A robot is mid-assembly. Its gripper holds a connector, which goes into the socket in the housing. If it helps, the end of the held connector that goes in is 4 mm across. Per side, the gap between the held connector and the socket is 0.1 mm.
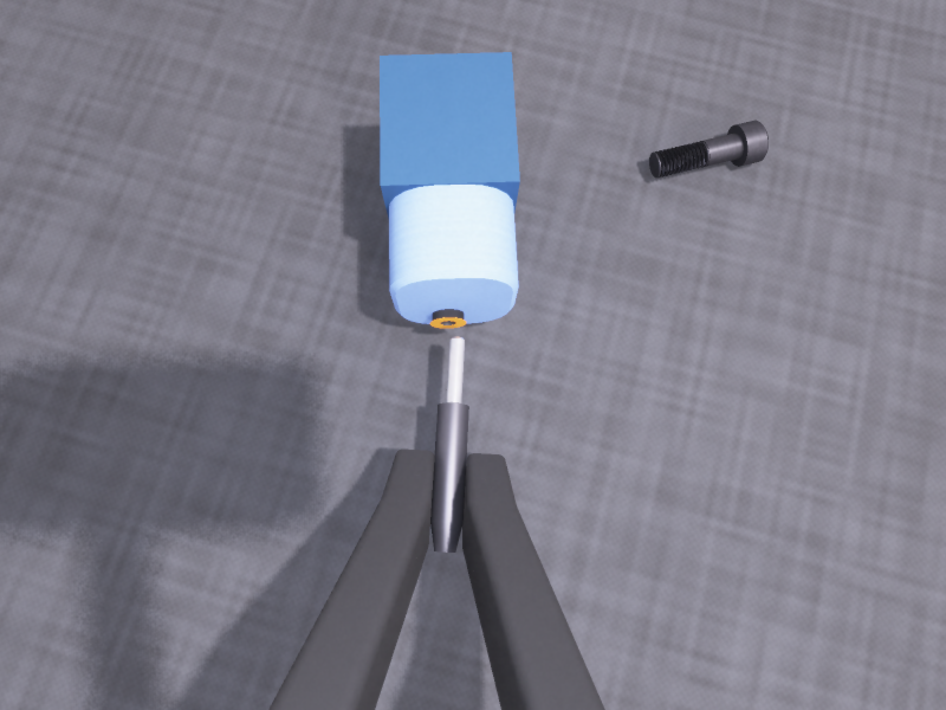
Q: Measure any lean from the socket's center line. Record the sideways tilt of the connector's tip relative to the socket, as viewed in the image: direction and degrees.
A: Right, 5.3°
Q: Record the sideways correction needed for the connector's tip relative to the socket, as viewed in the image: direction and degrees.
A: Left, 5.3°
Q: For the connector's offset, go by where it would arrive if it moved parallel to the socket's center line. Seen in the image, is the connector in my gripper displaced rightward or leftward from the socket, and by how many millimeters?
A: Rightward, 2.3 mm
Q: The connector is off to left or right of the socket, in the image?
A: Right
